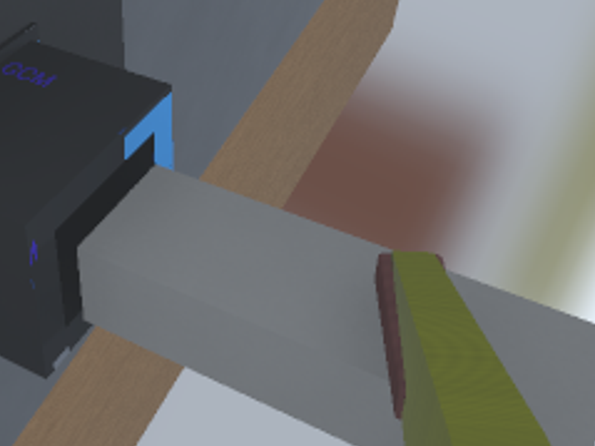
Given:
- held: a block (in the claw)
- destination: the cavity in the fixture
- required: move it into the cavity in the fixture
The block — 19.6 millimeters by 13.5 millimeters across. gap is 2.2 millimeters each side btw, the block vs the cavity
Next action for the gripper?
It's lined up and straight, so guide it straight in.
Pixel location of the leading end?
x=119, y=239
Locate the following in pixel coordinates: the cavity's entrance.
x=111, y=227
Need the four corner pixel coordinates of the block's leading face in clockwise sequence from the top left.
x=154, y=163, x=156, y=232, x=82, y=319, x=75, y=247
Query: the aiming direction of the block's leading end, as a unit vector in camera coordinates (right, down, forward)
[-0.86, -0.28, 0.42]
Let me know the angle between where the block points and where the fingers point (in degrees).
64°
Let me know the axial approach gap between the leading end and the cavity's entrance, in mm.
1.3 mm
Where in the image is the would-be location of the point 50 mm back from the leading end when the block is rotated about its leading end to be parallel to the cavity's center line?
x=478, y=387
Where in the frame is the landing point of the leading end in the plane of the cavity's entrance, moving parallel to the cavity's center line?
x=111, y=236
